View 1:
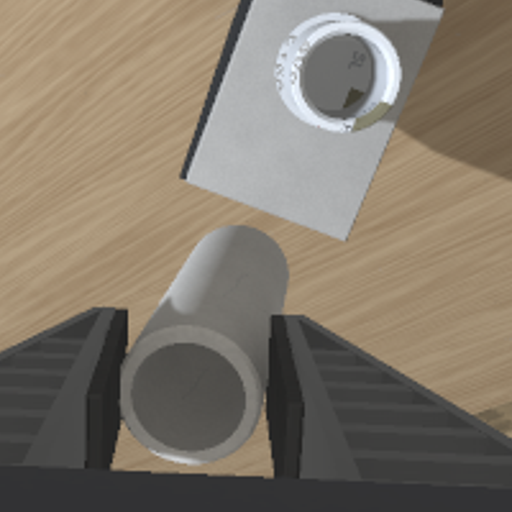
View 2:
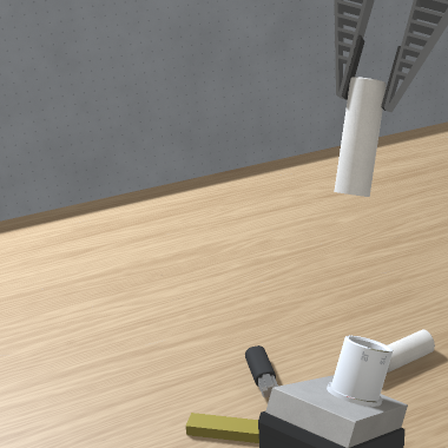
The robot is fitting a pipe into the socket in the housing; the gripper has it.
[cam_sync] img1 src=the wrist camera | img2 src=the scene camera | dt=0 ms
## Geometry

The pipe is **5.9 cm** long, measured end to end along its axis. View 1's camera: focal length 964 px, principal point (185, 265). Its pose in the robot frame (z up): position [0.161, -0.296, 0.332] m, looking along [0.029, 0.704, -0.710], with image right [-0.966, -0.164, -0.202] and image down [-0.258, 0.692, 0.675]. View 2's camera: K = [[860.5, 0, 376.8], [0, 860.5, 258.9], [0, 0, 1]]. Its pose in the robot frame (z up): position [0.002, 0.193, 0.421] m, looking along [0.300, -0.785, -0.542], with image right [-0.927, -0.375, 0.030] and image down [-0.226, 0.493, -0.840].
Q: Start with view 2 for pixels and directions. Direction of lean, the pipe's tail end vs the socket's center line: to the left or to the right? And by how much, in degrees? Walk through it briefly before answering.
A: Tip at (351, 194)
50 mm back along its center line: (366, 98)
If it were straight, that would be at (378, 101)
The difference has a component of 12.6 px to the left
At about 1.94 px/mm, that's 12.6 / 1.94 = 6.5 mm
Its tail end leans asin(6.5 / 50) = 7° that way, so its tip points to the right
=> Left, 7 degrees

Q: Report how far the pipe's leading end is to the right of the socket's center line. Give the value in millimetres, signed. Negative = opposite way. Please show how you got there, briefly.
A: Tip at (351, 194), socket at (369, 343)
Gap along the axis ≈ 78.7 mm
Pushed straight in, it lands at (311, 337)
Its miss has a component of 57.0 px to the left
Scale that way ≈ 1.83 px/mm
Offset = 57.0 / 1.83 = 31.1 mm
=> -31.1

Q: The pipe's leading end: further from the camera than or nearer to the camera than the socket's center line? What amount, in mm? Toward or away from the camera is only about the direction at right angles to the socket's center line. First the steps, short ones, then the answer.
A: Tip at (351, 194), socket at (369, 343)
Gap along the axis ≈ 78.7 mm
Pushed straight in, it lands at (311, 337)
Its miss has a component of 10.2 px nearer to the camera
Scale that way ≈ 0.35 px/mm
Offset = 10.2 / 0.35 = 29.1 mm
=> Nearer, 29.1 mm
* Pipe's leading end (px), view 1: (237, 274)
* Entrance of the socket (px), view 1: (346, 77)
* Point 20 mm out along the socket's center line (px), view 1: (357, 82)
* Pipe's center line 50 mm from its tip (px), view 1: (198, 371)
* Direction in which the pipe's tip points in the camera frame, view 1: [0.16, -0.25, 0.95]
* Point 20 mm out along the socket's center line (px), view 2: (378, 309)
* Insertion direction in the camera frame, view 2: [-0.28, 0.96, 0.09]
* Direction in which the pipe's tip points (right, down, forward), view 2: [-0.15, 0.99, 0.09]
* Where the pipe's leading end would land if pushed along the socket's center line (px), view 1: (230, 198)

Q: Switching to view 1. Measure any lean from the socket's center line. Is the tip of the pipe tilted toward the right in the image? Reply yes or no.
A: yes

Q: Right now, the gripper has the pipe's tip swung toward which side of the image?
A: Right
